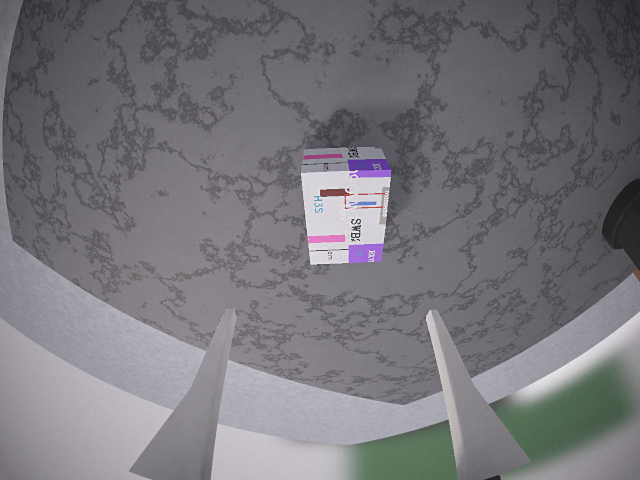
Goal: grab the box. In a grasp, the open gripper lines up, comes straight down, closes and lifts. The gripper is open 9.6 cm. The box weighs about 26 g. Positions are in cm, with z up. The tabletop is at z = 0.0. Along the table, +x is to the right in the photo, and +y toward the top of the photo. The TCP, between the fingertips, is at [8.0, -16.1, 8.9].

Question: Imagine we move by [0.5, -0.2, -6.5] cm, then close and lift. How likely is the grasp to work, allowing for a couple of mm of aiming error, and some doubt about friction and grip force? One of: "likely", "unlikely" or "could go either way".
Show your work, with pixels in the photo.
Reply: Open fingertips: [263, 230] and [408, 233]
Their height above the table: 2.4 cm
Way in: clear.
The fingers overlap it by 0.8 cm from their tips.
Width at the pads: 4.7 cm
Once gripped, the pads press on it head-on.
Weight: about 26 g
Center of mass: [344, 207], 1.4 cm horizontally from the middle of where it's gripped
The pads can hold that.
Answer: likely
